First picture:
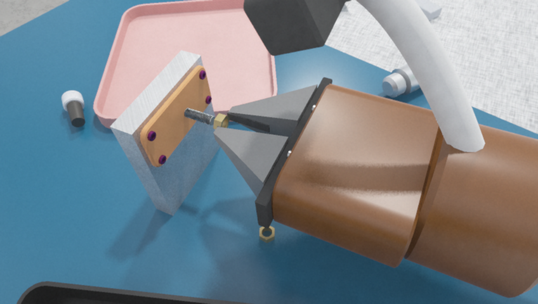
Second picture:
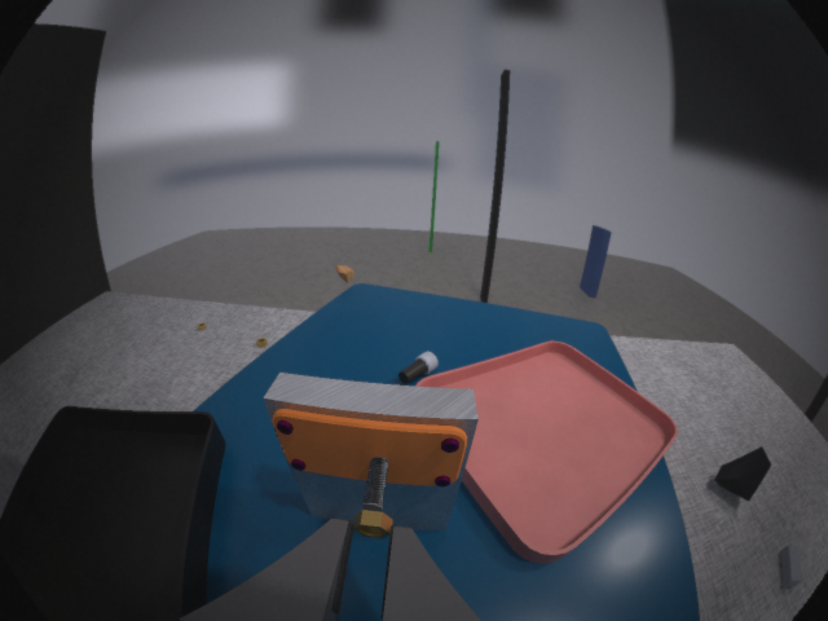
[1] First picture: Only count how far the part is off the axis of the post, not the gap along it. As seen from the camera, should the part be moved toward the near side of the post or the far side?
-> near

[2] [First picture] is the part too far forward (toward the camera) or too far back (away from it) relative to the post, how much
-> too far back, 1 mm
